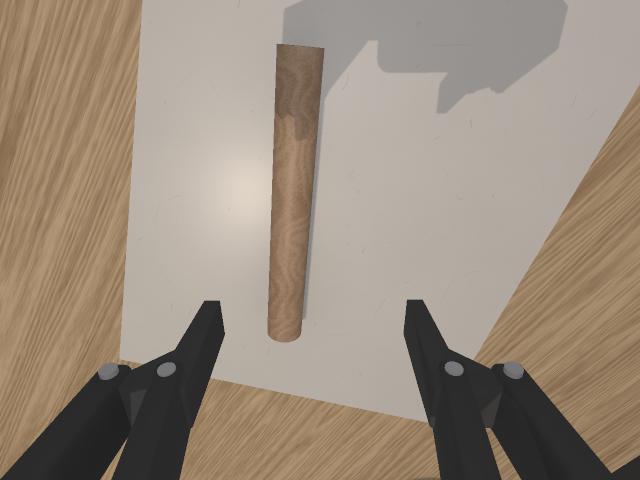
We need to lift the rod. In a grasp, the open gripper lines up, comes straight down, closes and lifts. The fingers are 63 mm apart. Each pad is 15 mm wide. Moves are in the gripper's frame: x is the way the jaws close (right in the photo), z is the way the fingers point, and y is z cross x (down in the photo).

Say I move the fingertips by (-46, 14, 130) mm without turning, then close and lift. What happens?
A finger hits the rod on the way in.

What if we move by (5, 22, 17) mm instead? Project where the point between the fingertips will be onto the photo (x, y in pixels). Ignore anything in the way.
(328, 334)

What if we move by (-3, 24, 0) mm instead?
(305, 369)
